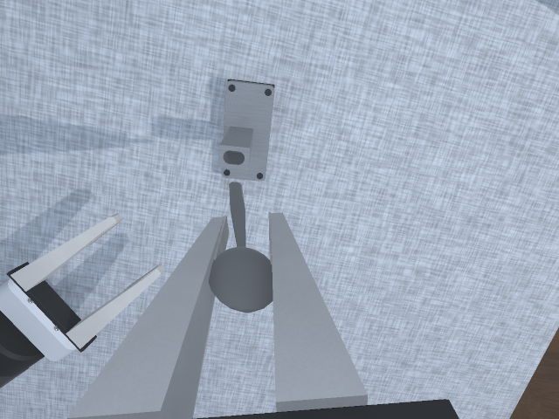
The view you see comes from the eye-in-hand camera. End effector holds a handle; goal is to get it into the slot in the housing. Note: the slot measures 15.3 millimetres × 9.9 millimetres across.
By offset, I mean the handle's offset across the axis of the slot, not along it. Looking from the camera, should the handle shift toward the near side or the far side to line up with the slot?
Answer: Near side
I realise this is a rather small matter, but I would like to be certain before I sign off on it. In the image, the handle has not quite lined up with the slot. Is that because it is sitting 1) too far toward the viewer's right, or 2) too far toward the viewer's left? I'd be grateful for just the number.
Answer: 1
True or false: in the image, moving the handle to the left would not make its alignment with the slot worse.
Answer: True
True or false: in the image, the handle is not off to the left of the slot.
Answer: True
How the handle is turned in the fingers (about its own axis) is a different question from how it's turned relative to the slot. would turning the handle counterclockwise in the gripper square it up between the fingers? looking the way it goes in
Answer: yes
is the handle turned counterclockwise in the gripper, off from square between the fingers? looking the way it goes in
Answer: no
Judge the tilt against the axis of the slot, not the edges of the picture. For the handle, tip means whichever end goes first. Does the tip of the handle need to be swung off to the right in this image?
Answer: Yes.
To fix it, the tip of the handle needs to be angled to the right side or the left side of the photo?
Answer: It needs to be angled to the right side.
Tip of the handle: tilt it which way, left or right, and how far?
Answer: 6° to the right
